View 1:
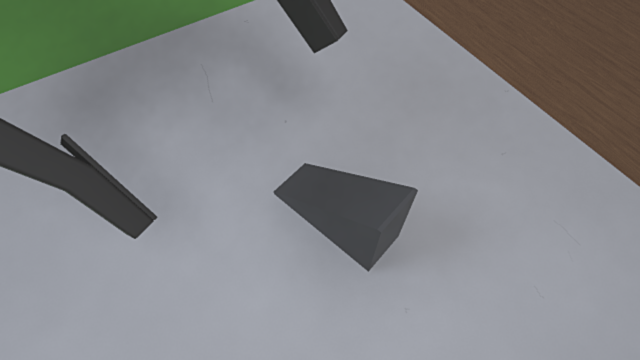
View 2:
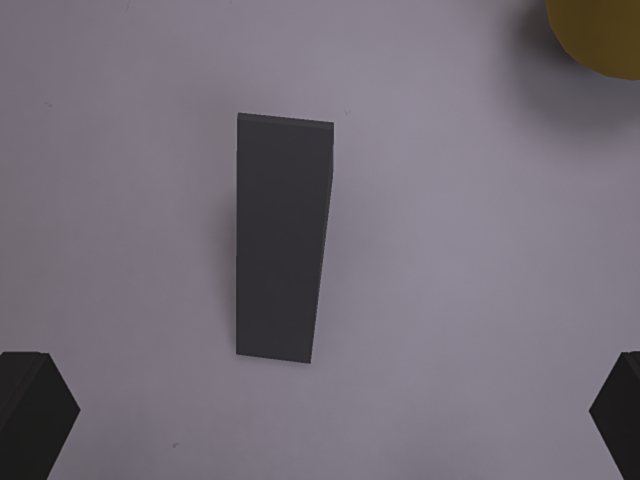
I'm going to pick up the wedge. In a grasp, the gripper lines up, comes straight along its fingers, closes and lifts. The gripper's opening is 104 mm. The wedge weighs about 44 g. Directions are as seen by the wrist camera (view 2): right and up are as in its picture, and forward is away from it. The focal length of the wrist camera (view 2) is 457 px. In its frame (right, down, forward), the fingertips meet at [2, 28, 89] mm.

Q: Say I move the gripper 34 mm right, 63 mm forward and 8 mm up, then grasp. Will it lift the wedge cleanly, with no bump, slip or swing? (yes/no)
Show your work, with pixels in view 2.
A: Open fingertips: [272, 299] and [587, 298]
Their height above the table: 13 mm
Way in: a finger hits the wedge at [272, 328].
Answer: no
